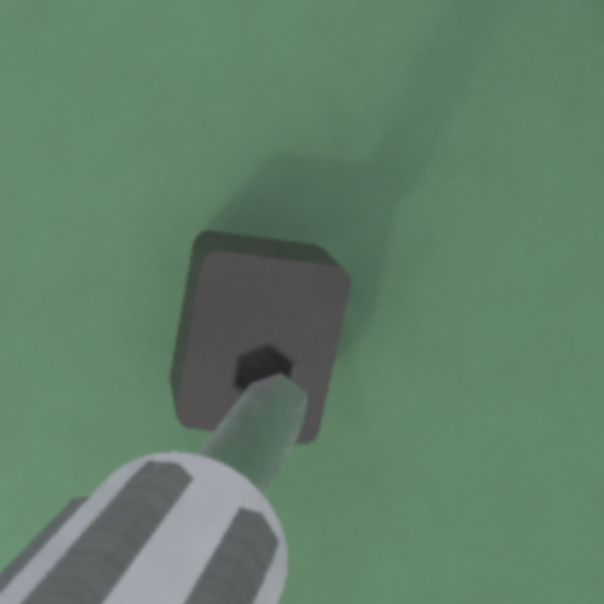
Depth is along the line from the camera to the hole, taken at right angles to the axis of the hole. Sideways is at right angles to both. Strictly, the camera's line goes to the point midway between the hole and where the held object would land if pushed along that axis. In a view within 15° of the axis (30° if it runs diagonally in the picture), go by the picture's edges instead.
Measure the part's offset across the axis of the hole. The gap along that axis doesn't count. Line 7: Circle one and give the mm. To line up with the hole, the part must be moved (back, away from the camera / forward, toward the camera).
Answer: Back, away from the camera, 2.3 mm
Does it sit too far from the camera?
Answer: No.
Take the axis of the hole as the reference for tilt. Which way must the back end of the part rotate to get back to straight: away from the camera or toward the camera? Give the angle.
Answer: Away from the camera, 8°
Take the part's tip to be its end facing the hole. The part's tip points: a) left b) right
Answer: b
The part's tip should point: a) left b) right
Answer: a
